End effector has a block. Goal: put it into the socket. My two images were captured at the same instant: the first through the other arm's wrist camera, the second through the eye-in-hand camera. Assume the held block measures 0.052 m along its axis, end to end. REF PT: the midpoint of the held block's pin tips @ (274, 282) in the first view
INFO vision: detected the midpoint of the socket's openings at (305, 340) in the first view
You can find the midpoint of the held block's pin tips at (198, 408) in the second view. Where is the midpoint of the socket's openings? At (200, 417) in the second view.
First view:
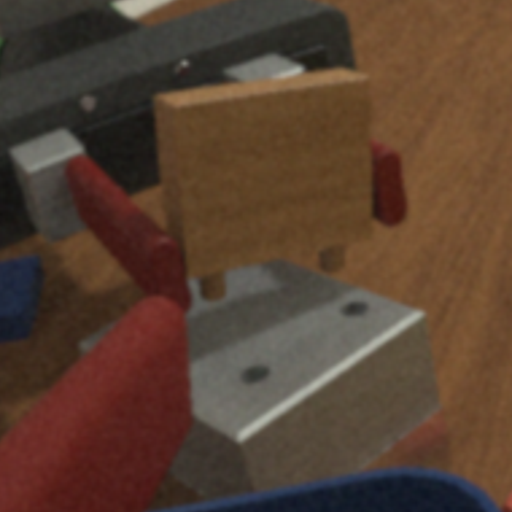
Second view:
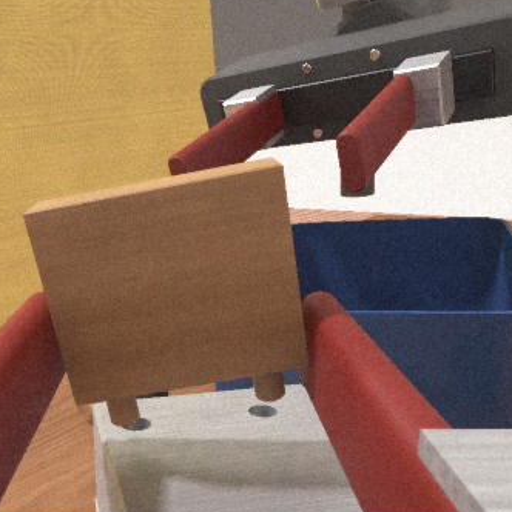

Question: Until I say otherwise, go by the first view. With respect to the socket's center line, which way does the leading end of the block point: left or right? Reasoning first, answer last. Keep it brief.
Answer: Leading end at (274, 282)
50 mm back along its center line: (263, 93)
If it were straight, that would be at (231, 104)
The difference has a component of 33.9 px right
At about 4.15 px/mm, that's 33.9 / 4.15 = 8.2 mm
Its rear end leans asin(8.2 / 50) = 9° that way, so its leading end points left
Answer: left
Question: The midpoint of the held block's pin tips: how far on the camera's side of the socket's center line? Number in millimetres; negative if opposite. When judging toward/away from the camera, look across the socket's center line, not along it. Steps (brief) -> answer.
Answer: The first view: leading end at (274, 282), socket at (305, 340)
The second view: leading end at (198, 408), socket at (200, 417)
Let g be the gap along the axis, d the offset away from the first view's camera, and s the offset to the right in the first view
s ≈ -4.4 mm
In the first view it looks 16.6 mm out along the axis: 0.85 g + 0.53 d + 0.01 s = 16.6
In the second view it looks 2.1 mm out along the axis: 0.9 g - 0.41 d + 0.14 s = 2.1
Solving: g = 10.0 mm, d = 15.3 mm
Answer: -15.3
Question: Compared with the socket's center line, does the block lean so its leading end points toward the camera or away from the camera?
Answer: toward
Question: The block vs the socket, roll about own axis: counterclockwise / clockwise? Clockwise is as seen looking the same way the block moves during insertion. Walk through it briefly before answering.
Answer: Across its leading end, its midline runs from (201, 299) to (343, 266)
Matched to the socket, that would run from (210, 305) to (332, 261)
So it's rolled about 14° clockwise
Answer: clockwise
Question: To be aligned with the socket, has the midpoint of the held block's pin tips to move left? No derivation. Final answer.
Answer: no
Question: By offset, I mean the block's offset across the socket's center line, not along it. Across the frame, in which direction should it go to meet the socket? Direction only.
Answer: right
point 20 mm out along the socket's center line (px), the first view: (289, 272)
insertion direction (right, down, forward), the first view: [0.14, 0.81, 0.57]
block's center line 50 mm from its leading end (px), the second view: (154, 194)
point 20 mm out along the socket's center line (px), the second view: (201, 345)
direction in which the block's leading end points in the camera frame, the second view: [0.18, 0.92, 0.36]
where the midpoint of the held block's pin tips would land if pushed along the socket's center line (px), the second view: (197, 446)
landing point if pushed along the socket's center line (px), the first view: (282, 314)
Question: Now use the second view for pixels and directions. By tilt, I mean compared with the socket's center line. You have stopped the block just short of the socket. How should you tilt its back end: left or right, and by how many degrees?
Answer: Right, 11°
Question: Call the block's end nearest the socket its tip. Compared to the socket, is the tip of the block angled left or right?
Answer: Right.
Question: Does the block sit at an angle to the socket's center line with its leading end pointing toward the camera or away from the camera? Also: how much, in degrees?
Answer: away, 2°
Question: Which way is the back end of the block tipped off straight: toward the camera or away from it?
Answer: The back end is tipped toward the camera.
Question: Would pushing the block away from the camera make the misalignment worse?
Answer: No
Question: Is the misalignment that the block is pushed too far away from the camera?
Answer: No
